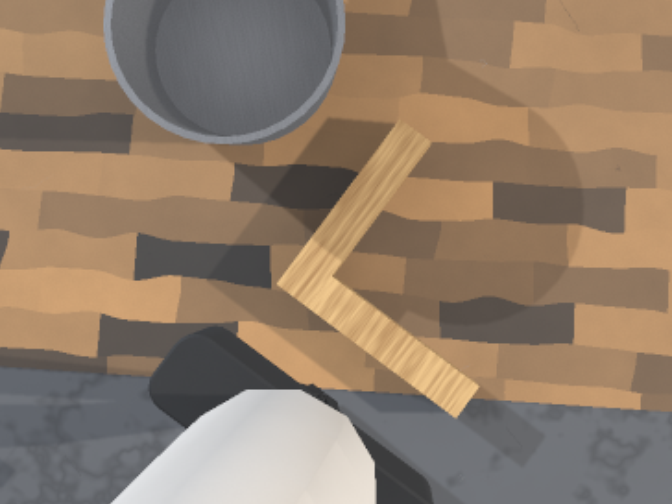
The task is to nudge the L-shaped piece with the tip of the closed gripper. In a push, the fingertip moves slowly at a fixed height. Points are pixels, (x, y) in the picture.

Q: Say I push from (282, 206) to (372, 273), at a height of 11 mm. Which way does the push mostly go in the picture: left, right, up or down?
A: right

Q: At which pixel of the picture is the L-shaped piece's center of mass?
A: (372, 275)

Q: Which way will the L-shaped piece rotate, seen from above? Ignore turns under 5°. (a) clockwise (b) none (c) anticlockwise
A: b
